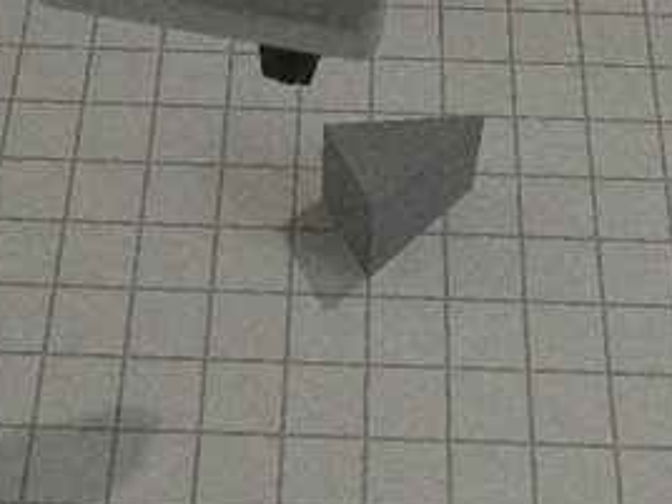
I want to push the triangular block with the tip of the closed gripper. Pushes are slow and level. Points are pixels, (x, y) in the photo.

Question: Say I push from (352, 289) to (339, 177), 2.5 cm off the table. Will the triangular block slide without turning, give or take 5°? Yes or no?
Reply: No
